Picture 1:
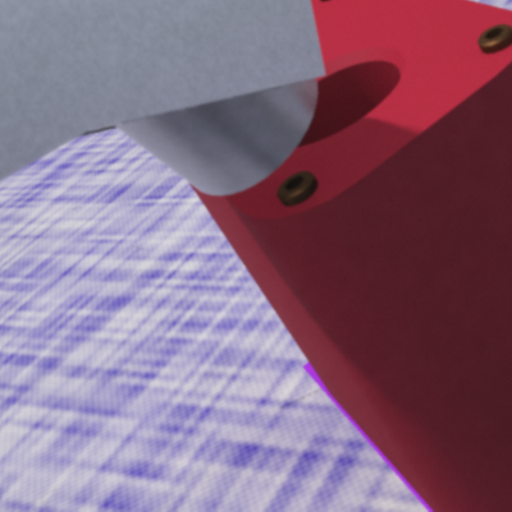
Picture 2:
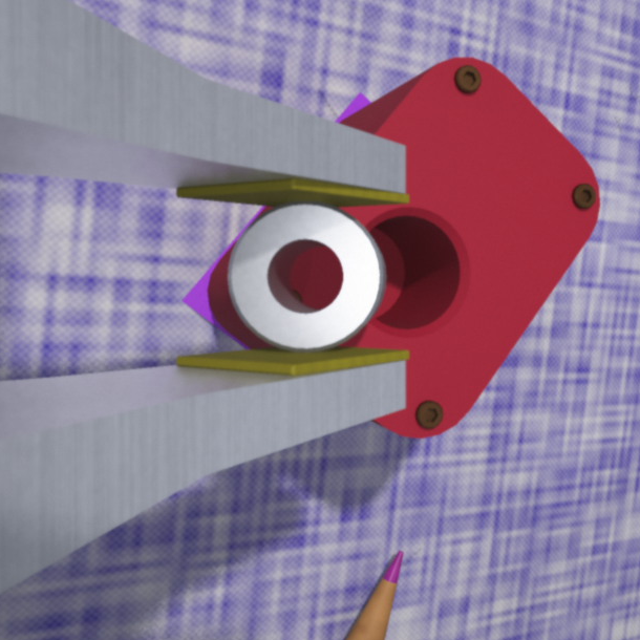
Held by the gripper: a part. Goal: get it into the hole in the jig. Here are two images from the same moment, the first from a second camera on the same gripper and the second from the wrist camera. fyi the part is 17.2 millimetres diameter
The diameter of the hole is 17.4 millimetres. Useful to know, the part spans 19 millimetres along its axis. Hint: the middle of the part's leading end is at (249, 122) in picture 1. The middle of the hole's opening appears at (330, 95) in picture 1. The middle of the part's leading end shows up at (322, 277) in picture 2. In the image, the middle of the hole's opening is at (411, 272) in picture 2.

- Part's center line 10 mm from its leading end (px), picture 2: (314, 277)
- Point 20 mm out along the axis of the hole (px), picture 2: (465, 271)
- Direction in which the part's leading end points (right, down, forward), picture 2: [-0.13, 0.01, 0.99]
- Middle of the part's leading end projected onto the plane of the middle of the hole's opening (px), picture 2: (308, 277)
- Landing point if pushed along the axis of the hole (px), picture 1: (284, 178)

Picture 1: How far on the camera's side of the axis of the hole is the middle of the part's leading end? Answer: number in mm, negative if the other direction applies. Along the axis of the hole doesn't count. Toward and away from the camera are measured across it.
12.6

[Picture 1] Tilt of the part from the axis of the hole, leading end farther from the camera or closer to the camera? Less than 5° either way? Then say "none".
Farther

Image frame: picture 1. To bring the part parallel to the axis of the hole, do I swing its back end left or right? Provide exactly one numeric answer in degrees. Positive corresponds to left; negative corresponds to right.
-13

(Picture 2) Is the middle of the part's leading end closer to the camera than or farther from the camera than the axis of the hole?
Closer

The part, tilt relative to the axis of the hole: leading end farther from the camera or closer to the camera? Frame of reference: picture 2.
Farther

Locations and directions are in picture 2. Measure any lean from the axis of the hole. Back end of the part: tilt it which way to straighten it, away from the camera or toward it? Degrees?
Away from the camera, 20°
